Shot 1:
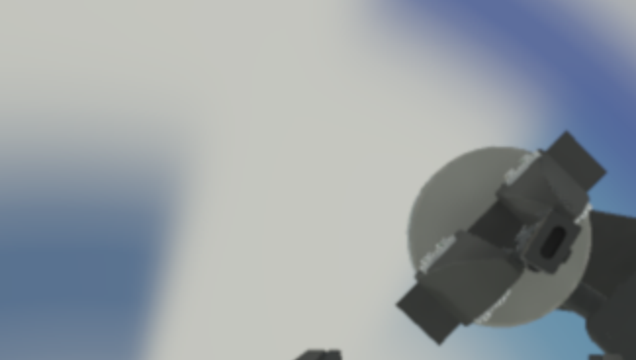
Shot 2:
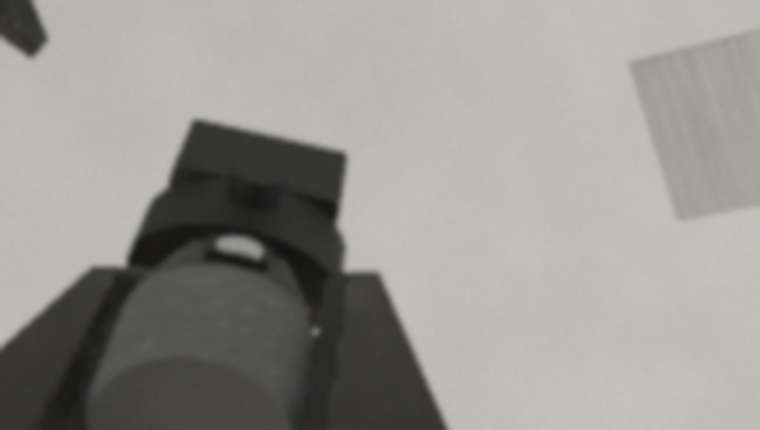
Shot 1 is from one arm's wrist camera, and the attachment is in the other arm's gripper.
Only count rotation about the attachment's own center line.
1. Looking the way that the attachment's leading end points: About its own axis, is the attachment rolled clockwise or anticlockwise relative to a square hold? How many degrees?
clockwise, 13 degrees
